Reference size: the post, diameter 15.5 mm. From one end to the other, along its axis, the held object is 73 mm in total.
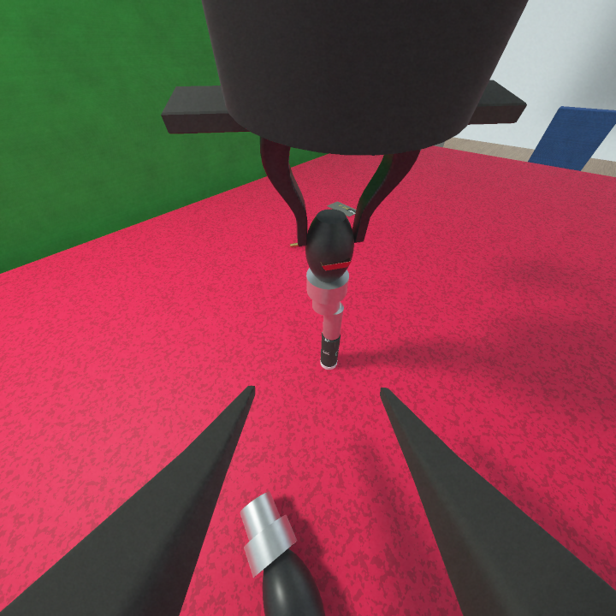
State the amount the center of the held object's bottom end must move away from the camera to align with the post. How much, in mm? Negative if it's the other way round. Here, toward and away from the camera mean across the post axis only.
+1.0

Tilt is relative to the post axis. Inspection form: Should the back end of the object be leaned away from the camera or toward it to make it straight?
The back end should be leaned 2° away from the camera.

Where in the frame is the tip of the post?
(334, 305)

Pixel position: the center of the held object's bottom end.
(325, 305)

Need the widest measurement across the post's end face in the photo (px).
15 px

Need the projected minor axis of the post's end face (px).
11 px

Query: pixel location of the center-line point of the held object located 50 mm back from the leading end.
(329, 250)

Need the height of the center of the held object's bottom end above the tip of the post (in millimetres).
0.4 mm

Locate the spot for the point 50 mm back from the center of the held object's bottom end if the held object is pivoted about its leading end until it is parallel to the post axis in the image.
(329, 249)

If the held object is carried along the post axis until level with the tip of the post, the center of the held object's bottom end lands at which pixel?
(325, 305)
